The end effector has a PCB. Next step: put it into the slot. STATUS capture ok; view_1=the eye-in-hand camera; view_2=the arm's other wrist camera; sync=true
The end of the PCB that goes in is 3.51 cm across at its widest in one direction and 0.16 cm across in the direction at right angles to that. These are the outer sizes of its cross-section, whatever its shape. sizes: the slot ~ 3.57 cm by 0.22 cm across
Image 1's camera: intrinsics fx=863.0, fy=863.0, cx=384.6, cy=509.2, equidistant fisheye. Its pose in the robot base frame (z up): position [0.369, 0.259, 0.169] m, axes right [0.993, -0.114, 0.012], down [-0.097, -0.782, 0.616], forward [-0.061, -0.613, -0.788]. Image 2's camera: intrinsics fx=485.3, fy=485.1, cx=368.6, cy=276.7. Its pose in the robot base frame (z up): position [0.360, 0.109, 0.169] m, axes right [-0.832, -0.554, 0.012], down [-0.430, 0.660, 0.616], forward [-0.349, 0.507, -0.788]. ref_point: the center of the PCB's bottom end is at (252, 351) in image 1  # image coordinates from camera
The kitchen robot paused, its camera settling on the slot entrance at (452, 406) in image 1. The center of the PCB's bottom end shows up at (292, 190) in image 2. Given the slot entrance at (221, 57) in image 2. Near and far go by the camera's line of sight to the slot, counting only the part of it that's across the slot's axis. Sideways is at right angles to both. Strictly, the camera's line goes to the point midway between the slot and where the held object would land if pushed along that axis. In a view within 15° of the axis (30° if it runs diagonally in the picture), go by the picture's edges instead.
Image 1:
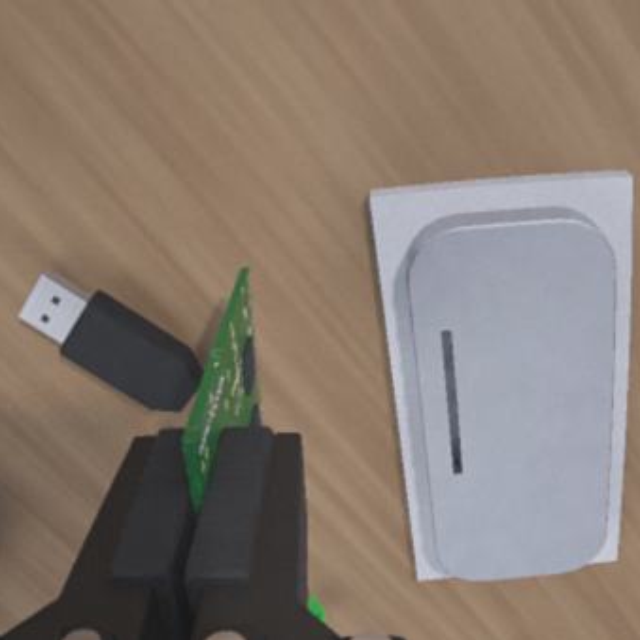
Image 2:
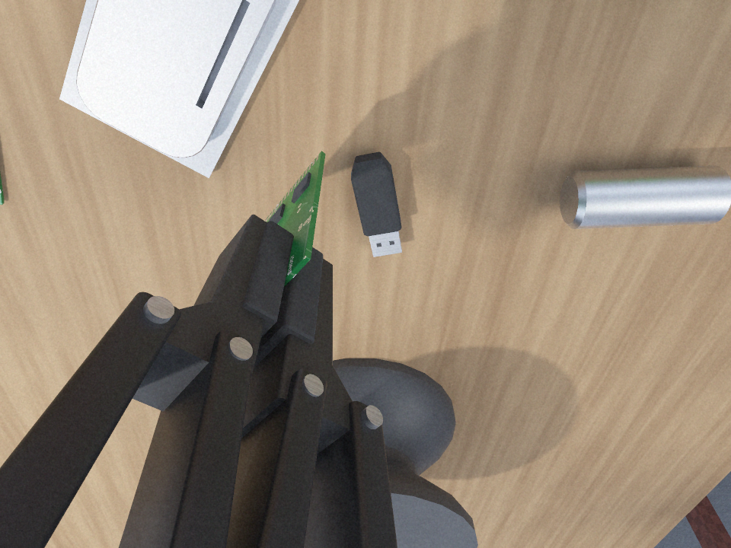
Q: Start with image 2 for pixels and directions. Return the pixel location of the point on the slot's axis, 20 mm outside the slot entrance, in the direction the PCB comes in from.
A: (204, 76)
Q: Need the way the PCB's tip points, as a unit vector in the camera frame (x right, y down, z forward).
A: [-0.01, -0.62, 0.79]
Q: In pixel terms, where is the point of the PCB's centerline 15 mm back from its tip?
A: (286, 213)
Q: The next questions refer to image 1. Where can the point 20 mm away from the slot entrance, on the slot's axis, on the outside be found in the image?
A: (460, 459)
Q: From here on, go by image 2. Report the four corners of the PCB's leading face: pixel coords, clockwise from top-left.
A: (321, 150), (325, 153), (265, 226), (261, 223)
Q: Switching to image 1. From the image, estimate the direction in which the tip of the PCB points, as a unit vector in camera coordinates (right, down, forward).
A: [-0.01, -0.62, 0.79]
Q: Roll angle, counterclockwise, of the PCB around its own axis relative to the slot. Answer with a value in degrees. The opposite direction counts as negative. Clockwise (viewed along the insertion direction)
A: -6
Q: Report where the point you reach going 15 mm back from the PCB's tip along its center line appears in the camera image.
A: (242, 391)
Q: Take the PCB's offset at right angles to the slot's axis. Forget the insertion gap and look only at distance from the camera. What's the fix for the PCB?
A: Move it away from the camera.
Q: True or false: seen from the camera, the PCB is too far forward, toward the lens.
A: True
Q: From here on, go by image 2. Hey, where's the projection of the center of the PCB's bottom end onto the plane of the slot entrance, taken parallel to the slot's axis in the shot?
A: (295, 177)
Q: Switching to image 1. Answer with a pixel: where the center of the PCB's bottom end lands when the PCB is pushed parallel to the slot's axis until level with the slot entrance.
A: (258, 330)
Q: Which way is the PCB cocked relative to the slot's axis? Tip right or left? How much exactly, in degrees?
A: 0°
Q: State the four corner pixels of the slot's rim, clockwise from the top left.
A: (440, 331), (451, 330), (462, 473), (453, 474)
